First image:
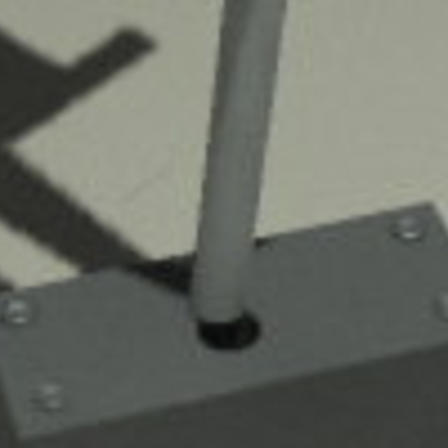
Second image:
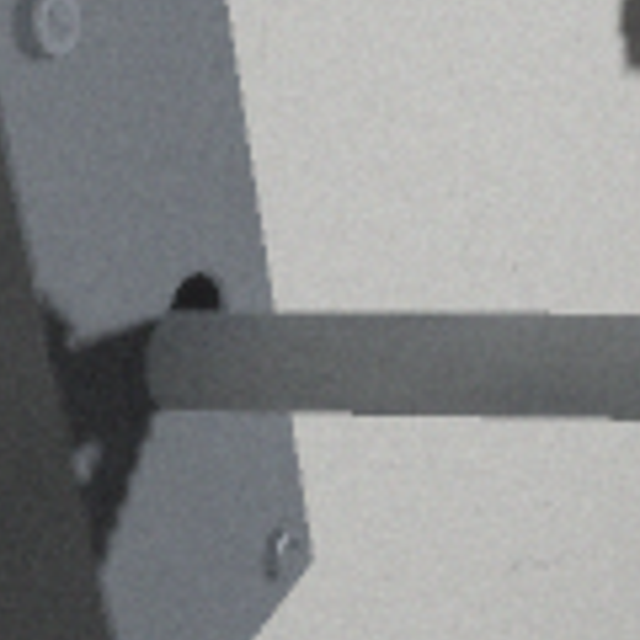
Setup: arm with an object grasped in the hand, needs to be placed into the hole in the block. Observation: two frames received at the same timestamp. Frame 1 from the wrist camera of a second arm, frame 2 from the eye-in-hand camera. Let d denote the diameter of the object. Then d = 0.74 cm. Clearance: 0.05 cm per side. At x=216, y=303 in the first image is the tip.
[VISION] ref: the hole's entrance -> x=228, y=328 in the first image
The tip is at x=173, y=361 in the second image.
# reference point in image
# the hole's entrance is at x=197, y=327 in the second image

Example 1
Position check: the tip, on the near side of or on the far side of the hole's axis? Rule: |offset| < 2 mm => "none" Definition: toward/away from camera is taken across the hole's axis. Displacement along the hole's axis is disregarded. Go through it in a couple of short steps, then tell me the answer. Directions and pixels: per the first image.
The first image: tip at x=216, y=303, hole at x=228, y=328
The second image: tip at x=173, y=361, hole at x=197, y=327
Let g be the gap along the axis, d the offset away from the first image's camera, and s the offset to the right in the first image
s ≈ -1.6 mm
In the first image it looks 3.2 mm out along the axis: 0.73 g + 0.68 d = 3.2
In the second image it looks -1.3 mm out along the axis: 0.86 g - 0.49 d - 0.15 s = -1.3
Solving: g = 0.6 mm, d = 4.1 mm
Answer: far side
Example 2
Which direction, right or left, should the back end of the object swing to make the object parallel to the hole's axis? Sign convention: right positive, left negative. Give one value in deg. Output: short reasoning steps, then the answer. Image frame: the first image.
Tip at x=216, y=303
30 mm back along its center line: x=239, y=125
If it were straight, that would be at x=212, y=123
The difference has a component of 26.8 px right
At about 8.1 px/mm, that's 26.8 / 8.1 = 3.3 mm
Its back end leans asin(3.3 / 30) = 6° that way, so its tip points left
Answer: -6
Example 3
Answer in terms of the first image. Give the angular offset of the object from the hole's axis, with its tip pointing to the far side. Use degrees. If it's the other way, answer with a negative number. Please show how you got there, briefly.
If it were straight, the object would be seen about 48° from end-on
It's seen about 47° from end-on
Its back end leans 48 - 47 = 1° to the near side, so its tip points to the far side
Answer: 1
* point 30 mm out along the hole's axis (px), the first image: x=225, y=147
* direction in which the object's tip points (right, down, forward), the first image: [-0.13, 0.66, 0.74]
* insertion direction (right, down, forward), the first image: [-0.02, 0.67, 0.75]
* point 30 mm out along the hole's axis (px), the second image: x=561, y=375
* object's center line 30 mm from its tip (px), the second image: x=548, y=365
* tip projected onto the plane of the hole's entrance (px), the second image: x=167, y=360
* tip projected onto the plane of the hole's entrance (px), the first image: x=216, y=307
